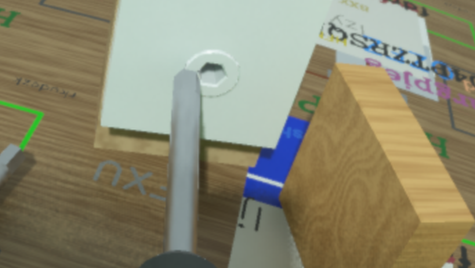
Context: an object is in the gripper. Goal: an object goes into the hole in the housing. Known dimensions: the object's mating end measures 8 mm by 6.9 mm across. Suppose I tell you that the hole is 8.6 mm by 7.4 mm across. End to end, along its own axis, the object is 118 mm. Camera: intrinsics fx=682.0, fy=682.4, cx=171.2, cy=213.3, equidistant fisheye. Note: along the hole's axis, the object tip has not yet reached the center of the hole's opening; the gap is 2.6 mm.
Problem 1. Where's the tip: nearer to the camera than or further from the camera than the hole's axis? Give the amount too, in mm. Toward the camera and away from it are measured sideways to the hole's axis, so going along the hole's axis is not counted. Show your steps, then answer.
Tip at (187, 78), hole at (211, 74)
Gap along the axis ≈ 2.6 mm
Pushed straight in, it lands at (186, 72)
Its miss has a component of 4.3 px nearer to the camera
Scale that way ≈ 2.68 px/mm
Offset = 4.3 / 2.68 = 1.6 mm
=> Nearer, 1.6 mm
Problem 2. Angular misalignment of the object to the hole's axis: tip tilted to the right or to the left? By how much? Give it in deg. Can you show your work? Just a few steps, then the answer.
Tip at (187, 78)
50 mm back along its center line: (181, 204)
If it were straight, that would be at (195, 200)
The difference has a component of 14.6 px to the left
At about 4.1 px/mm, that's 14.6 / 4.1 = 3.6 mm
Its back end leans asin(3.6 / 50) = 4° that way, so its tip points to the right
=> Right, 4°
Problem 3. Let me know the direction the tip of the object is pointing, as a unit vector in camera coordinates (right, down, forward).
[0.04, -0.76, 0.65]
